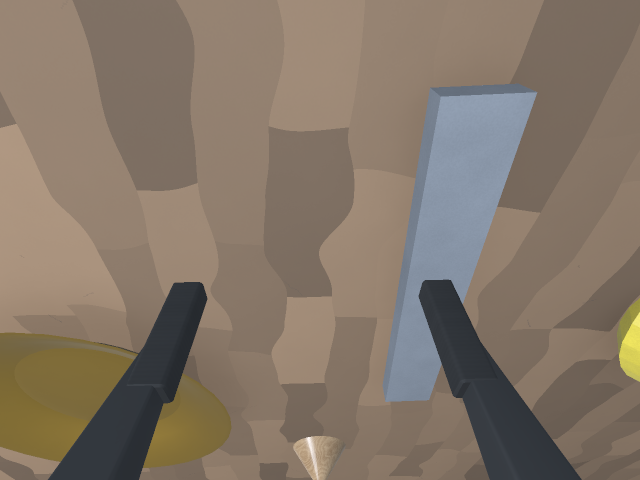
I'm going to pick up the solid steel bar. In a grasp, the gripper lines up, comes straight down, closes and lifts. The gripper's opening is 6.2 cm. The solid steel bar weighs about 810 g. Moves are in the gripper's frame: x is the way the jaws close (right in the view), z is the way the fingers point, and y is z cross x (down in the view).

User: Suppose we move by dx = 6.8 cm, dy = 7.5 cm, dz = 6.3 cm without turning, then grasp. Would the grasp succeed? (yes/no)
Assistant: yes

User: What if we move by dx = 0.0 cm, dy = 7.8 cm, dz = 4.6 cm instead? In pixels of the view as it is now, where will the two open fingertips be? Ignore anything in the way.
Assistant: (257, 327) and (370, 326)

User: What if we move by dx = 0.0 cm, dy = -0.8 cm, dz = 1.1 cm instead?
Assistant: (209, 244) and (415, 242)
